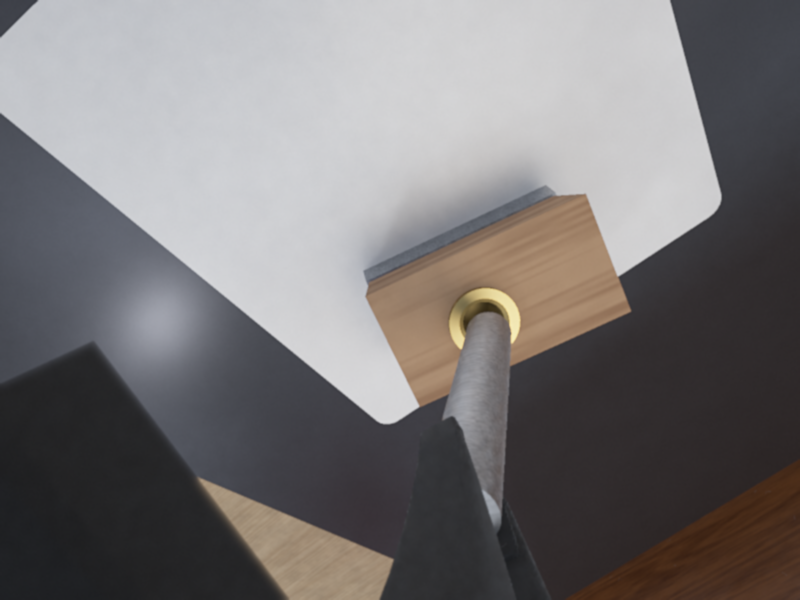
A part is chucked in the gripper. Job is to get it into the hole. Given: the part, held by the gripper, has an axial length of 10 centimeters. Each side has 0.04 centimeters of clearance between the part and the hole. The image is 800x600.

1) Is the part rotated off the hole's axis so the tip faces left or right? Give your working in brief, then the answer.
Tip at (489, 332)
50 mm back along its center line: (478, 396)
If it were straight, that would be at (522, 374)
The difference has a component of 41.0 px left
At about 3.18 px/mm, that's 41.0 / 3.18 = 12.9 mm
Its tail end leans asin(12.9 / 50) = 15° that way, so its tip points right
So: right

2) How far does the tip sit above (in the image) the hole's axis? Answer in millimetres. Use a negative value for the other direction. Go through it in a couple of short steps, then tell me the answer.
Tip at (489, 332), hole at (484, 323)
Gap along the axis ≈ 19.3 mm
Pushed straight in, it lands at (480, 321)
Its miss has a component of 1.5 px up in the image
Scale that way ≈ 2.16 px/mm
Offset = 1.5 / 2.16 = 0.7 mm
So: 0.7

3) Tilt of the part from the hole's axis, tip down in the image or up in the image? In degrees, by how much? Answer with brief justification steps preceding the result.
Tip at (489, 332)
50 mm back along its center line: (478, 396)
If it were straight, that would be at (522, 374)
The difference has a component of 24.3 px down in the image
At about 3.04 px/mm, that's 24.3 / 3.04 = 8.0 mm
Its tail end leans asin(8.0 / 50) = 9° that way, so its tip points up in the image
So: up, 9°
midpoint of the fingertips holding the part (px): (464, 467)
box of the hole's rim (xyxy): [463, 302, 505, 343]
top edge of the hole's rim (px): (485, 302)
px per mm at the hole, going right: 2.2
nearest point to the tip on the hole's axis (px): (493, 334)
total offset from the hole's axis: 2.1 mm
